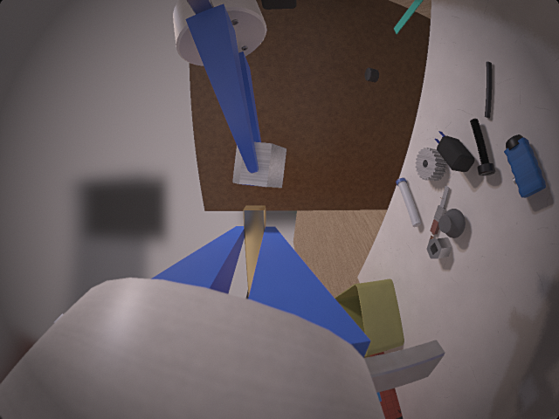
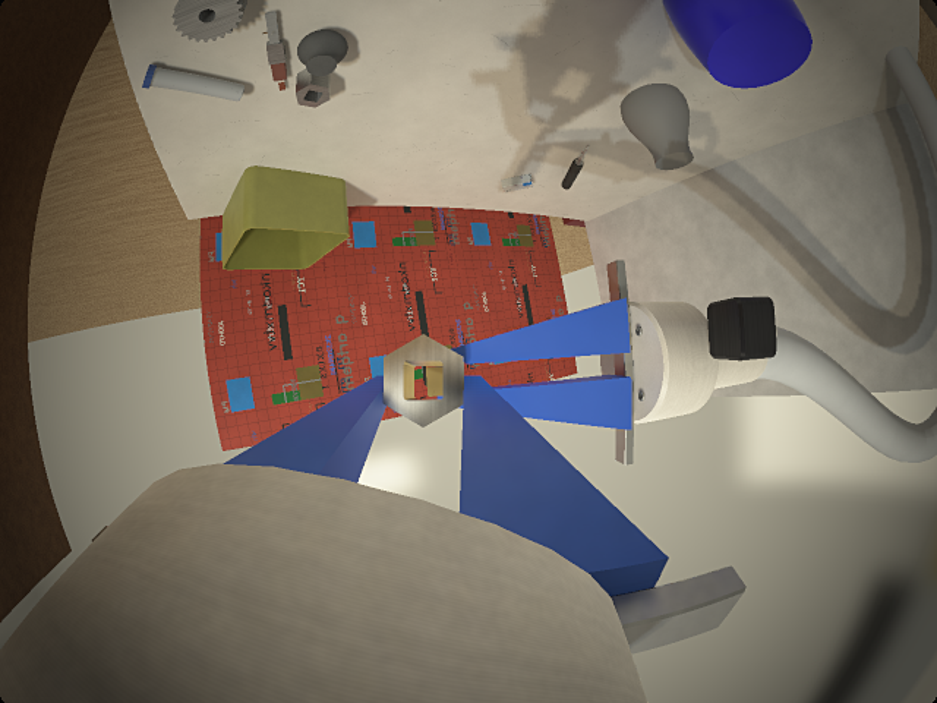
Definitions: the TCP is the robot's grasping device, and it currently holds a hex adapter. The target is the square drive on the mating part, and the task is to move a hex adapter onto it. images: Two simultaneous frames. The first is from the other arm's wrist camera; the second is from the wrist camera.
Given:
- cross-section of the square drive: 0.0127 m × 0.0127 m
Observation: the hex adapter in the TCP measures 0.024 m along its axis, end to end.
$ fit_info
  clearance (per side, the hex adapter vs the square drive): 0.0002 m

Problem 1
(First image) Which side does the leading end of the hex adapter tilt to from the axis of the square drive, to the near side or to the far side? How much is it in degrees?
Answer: Near side, 6 degrees
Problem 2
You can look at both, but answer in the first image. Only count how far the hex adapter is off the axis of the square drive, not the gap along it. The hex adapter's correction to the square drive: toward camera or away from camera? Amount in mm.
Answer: Toward camera, 4.7 mm.
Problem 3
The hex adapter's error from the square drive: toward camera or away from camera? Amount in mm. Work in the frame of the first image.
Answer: Away from camera, 4.7 mm.
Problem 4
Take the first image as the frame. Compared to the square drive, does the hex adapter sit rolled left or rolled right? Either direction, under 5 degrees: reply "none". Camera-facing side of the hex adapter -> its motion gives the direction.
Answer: none
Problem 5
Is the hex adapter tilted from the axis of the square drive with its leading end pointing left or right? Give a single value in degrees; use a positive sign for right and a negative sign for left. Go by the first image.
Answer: -7
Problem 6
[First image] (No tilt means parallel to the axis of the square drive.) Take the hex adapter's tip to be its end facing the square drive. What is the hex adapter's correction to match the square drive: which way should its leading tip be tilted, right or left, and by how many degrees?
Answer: Right, 7 degrees
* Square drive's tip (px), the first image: (254, 207)
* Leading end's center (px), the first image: (256, 185)
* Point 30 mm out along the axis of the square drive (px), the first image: (253, 158)
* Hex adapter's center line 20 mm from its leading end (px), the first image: (260, 153)
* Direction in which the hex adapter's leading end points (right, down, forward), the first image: [-0.12, 0.98, 0.13]
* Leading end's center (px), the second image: (430, 382)
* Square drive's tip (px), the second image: (441, 381)
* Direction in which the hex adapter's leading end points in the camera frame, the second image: [0.00, 0.11, 0.99]
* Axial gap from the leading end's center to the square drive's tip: 13.2 mm
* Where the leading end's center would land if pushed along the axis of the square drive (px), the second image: (430, 379)
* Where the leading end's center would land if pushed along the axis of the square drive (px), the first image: (257, 206)
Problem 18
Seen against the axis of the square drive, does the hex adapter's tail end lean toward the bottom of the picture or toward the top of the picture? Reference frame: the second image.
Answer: Up
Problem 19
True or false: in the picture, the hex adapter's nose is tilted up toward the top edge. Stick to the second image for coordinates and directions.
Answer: False
